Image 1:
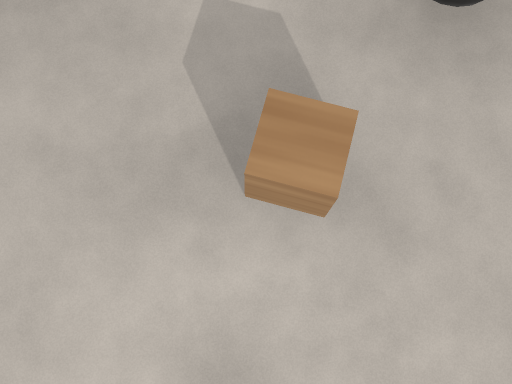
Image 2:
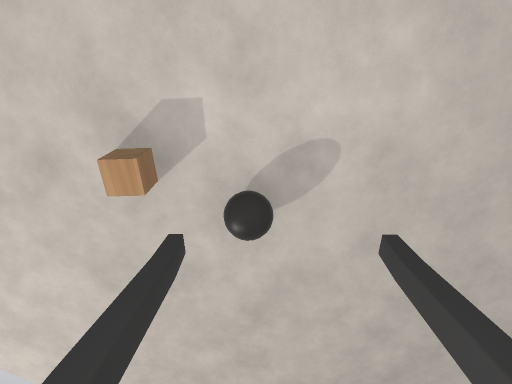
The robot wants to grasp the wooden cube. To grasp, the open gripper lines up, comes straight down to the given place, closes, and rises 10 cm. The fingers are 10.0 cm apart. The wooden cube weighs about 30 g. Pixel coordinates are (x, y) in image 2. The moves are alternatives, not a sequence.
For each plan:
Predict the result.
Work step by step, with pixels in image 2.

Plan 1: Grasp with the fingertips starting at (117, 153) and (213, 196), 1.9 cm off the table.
Way in: a finger hits the wooden cube at (106, 164).
Answer: A finger hits the wooden cube on the way in.

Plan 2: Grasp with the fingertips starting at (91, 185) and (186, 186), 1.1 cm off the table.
Way in: clear.
The fingers overlap it by 2.6 cm from their tips.
Width at the pads: 3.6 cm
Once gripped, the pads press on it head-on.
Weight: about 30 g
Center of mass: (129, 171), 1.7 cm horizontally from the middle of where it's gripped
The pads can hold that.
Answer: It's held firmly, and lifts cleanly.

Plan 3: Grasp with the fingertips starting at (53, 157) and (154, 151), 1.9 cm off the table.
Way in: clear.
The fingers overlap it by 1.7 cm from their tips.
They meet a corner or a slope.
That's too steep for friction to hold.
Answer: It slips out as the fingers close.

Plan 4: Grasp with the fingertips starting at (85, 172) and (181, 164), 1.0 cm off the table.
Way in: clear.
The fingers overlap it by 2.7 cm from their tips.
Width at the pads: 3.6 cm
Once gripped, the pads press on it head-on.
Weight: about 30 g
Center of mass: (129, 171), 0.1 cm horizontally from the middle of where it's gripped
The pads can hold that.
Answer: It's held firmly, and lifts cleanly.

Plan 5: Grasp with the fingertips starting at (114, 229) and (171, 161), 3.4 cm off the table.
Way in: clear.
The fingers overlap it by 0.3 cm from their tips.
They meet a corner or a slope.
That's too steep for friction to hold.
Answer: It slips out as the fingers close.

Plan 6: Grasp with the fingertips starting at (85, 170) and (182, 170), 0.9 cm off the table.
Way in: clear.
The fingers overlap it by 2.7 cm from their tips.
Width at the pads: 3.6 cm
Once gripped, the pads press on it head-on.
Weight: about 30 g
Center of mass: (129, 171), 0.2 cm horizontally from the middle of where it's gripped
The pads can hold that.
Answer: It's held firmly, and lifts cleanly.
